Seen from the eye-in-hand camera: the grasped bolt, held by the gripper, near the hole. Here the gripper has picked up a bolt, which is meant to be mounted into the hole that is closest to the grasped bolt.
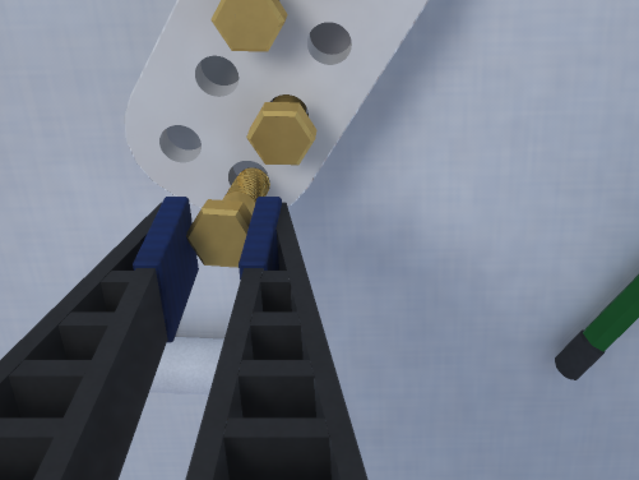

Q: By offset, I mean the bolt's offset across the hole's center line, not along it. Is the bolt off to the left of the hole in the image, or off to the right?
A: It's off to the right.
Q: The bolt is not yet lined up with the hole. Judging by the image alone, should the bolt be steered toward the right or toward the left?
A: Toward the left
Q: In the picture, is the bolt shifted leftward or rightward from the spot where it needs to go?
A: It's shifted rightward.
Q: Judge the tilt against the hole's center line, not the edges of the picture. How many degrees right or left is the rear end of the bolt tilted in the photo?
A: 6° left.
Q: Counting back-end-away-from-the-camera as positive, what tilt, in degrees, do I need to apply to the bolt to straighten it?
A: 6 degrees
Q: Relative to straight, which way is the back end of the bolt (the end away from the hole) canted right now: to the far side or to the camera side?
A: Camera side
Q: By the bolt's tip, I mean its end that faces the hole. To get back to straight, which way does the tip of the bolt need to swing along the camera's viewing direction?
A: Toward the camera
